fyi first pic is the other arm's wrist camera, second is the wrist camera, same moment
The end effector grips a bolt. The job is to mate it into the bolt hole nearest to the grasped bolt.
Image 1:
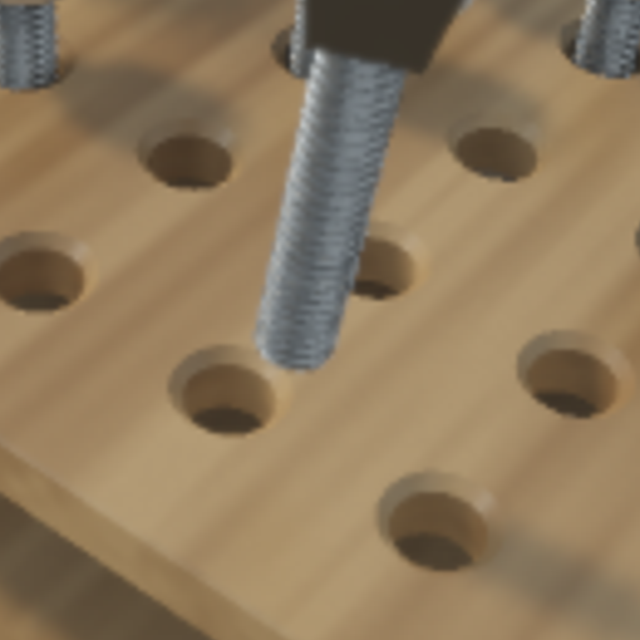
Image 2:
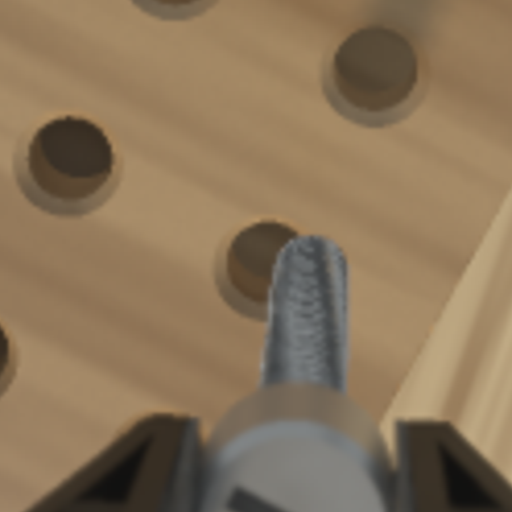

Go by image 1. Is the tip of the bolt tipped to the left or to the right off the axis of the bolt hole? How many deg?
4° left
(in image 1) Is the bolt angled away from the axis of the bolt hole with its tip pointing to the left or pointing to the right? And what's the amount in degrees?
4° left
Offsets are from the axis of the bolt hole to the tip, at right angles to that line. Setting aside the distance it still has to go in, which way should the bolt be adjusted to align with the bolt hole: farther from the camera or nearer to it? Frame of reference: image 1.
Farther
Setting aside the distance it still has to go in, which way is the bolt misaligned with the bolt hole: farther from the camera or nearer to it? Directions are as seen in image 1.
Nearer
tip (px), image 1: [294, 343]
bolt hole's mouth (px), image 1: [230, 390]
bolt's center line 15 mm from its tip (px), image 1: [330, 190]
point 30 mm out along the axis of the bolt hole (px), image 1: [261, 84]
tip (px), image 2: [311, 269]
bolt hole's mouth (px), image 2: [267, 268]
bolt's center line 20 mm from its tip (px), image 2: [303, 380]
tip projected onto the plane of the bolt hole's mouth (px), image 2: [315, 216]
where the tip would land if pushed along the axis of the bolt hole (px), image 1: [281, 440]
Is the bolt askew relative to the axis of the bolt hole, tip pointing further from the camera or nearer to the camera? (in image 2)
further
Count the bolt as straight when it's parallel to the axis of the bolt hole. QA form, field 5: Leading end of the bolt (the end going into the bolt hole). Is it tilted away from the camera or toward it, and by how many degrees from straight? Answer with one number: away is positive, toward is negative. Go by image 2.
4°
